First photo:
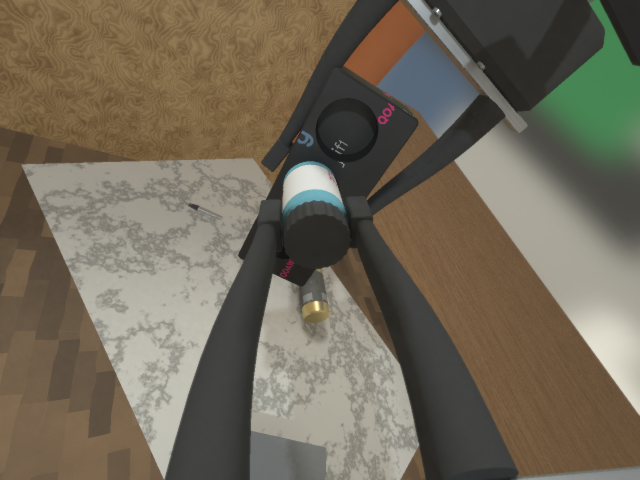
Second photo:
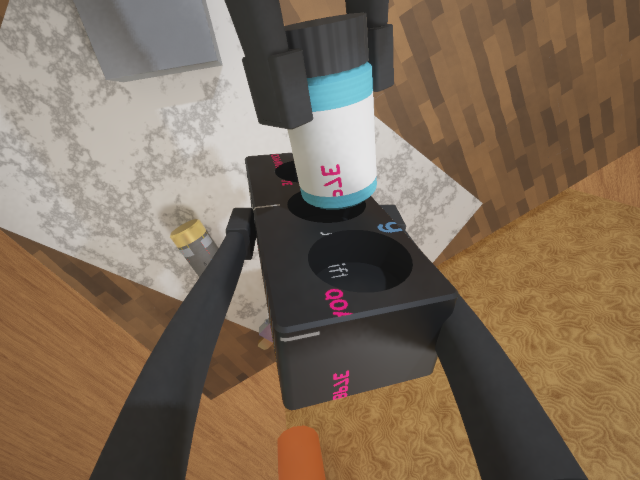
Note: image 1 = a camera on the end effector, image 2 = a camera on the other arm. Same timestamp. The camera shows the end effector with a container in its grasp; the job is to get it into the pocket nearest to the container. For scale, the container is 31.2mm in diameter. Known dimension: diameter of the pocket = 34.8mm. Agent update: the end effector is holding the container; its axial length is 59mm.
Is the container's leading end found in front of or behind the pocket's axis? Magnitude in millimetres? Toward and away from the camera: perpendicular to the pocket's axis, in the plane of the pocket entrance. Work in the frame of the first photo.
In front, 7 mm
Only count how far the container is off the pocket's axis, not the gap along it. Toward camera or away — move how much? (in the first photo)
7 mm away from the camera.
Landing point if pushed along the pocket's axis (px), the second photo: (338, 207)
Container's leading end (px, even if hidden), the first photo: (309, 185)
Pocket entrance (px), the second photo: (326, 203)
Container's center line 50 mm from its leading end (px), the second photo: (321, 54)
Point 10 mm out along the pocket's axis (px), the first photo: (310, 197)
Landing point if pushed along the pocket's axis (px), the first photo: (310, 180)
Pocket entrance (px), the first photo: (311, 191)
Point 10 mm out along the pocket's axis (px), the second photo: (326, 181)
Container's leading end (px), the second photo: (339, 191)
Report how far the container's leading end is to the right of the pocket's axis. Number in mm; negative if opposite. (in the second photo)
5
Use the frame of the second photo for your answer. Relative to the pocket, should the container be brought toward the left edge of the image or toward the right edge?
It should be brought toward the left edge.
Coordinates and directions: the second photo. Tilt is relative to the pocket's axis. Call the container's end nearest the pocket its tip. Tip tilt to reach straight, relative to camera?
5° toward the camera.
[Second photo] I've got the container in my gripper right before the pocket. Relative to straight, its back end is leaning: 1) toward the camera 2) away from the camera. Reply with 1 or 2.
1
